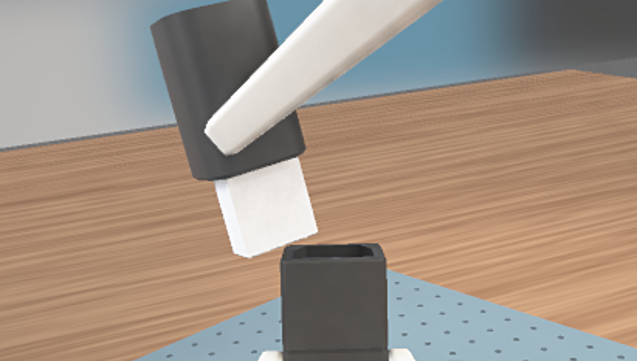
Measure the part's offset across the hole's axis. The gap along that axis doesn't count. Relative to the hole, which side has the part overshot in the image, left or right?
Left

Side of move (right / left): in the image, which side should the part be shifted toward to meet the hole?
Right

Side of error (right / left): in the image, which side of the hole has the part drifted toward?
Left

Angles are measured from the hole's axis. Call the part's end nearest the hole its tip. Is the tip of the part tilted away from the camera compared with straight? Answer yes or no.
yes

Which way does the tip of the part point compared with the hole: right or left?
Right

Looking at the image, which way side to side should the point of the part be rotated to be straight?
Left

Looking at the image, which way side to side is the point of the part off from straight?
Right
